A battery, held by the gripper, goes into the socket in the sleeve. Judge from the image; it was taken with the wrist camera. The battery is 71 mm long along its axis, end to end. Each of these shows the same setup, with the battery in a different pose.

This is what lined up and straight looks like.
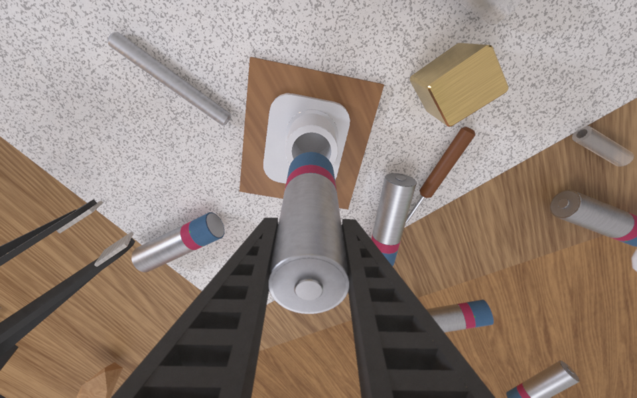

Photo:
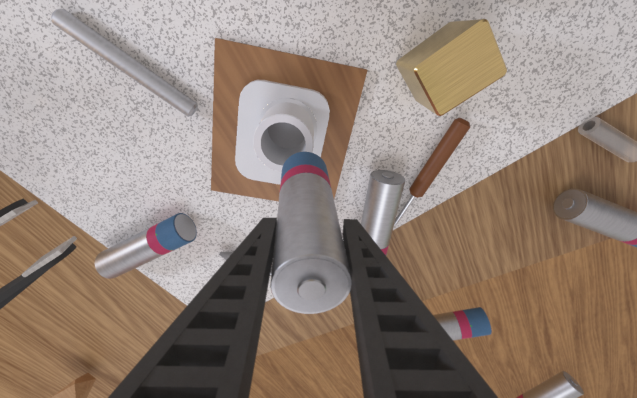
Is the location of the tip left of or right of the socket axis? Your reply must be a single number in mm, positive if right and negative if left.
12.0

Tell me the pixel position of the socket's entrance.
(283, 144)

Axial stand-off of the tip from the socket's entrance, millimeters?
11.3 mm

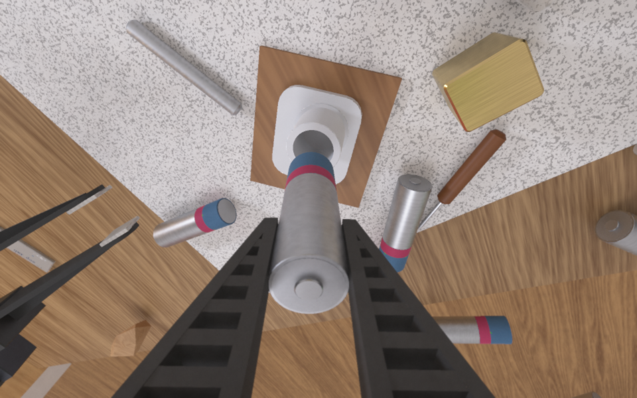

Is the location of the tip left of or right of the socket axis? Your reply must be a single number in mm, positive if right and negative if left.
3.3

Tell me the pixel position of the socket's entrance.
(313, 149)

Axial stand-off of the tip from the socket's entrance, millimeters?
22.1 mm

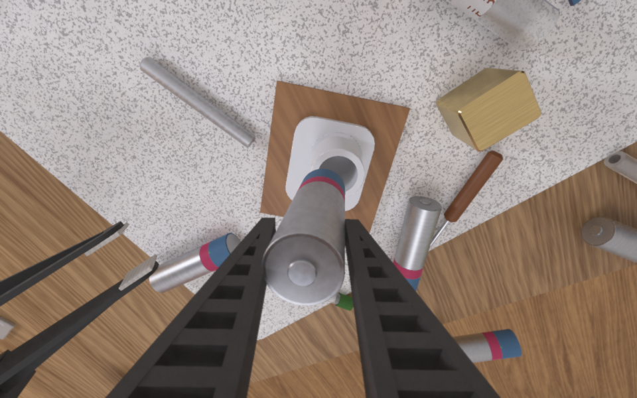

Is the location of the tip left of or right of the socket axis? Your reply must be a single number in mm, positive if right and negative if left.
-7.8

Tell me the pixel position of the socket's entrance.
(337, 175)

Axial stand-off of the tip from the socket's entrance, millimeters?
21.5 mm

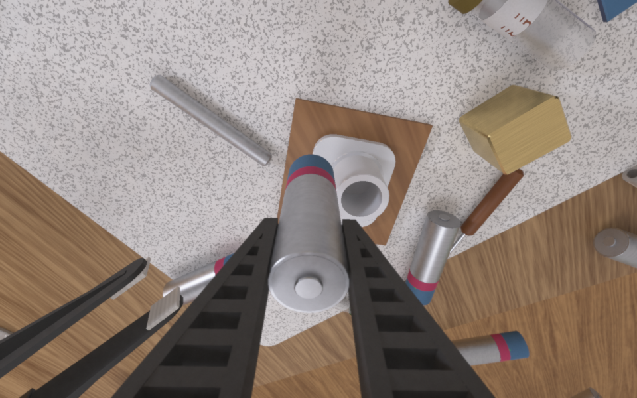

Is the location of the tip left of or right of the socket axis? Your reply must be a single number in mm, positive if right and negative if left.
-22.6

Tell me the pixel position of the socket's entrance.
(361, 199)

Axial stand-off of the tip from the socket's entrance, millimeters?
10.4 mm
